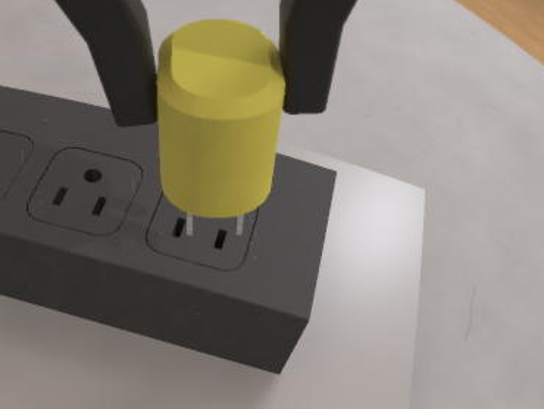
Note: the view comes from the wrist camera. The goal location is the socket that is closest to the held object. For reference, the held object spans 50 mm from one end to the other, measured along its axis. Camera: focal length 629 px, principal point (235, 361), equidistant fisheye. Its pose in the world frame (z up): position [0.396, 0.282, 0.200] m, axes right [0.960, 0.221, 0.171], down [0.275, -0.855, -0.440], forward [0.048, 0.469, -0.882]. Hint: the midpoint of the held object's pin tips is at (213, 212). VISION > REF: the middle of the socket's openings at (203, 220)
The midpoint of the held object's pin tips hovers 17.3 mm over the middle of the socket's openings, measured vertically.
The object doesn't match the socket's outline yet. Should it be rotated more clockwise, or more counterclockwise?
It should be rotated more clockwise.
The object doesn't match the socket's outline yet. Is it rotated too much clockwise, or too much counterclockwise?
It's rotated too much counterclockwise.
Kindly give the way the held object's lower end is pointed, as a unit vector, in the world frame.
[0.12, -0.01, -0.99]
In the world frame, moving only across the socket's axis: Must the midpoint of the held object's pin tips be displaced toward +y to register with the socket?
yes
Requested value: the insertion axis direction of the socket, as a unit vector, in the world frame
[0.00, 0.00, -1.00]
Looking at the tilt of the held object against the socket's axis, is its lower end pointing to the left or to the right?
right
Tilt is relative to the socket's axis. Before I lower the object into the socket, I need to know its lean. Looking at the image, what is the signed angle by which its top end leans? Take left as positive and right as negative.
7°
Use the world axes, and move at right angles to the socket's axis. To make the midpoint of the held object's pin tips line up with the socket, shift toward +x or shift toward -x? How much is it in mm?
-x, 3 mm
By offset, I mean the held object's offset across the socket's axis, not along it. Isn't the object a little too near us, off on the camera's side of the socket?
Yes
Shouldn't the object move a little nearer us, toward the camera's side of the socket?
No
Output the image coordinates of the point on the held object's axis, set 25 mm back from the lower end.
(216, 142)
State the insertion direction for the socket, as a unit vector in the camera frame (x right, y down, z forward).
[-0.17, 0.44, 0.88]
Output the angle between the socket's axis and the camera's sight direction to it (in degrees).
40 deg
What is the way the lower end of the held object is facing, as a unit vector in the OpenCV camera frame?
[-0.06, 0.48, 0.88]
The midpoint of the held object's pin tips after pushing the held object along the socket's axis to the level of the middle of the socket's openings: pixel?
(204, 250)
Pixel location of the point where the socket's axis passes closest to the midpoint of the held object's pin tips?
(212, 181)
